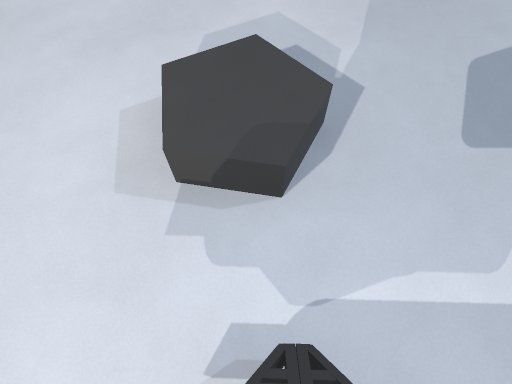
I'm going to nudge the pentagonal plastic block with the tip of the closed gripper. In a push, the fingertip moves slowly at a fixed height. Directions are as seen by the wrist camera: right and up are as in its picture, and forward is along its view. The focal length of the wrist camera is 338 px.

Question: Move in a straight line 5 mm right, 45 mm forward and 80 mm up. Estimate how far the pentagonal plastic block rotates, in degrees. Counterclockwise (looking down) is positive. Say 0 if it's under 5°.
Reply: 34
